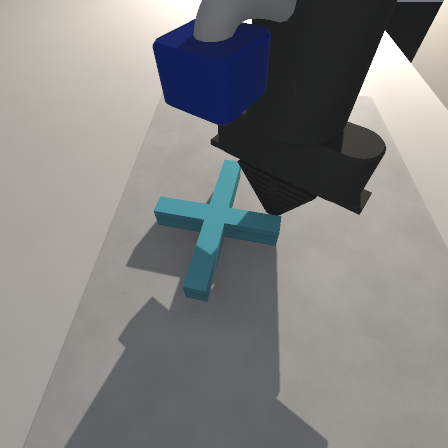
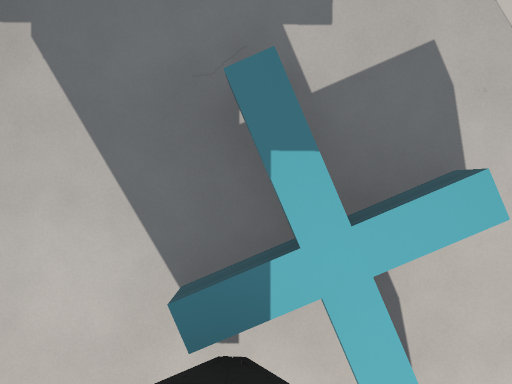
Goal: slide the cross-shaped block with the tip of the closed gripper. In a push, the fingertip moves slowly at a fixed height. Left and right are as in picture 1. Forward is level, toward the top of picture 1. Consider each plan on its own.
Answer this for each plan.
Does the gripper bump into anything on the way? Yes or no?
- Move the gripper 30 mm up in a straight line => No
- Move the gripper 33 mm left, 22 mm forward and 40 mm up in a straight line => No
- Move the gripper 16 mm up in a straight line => No
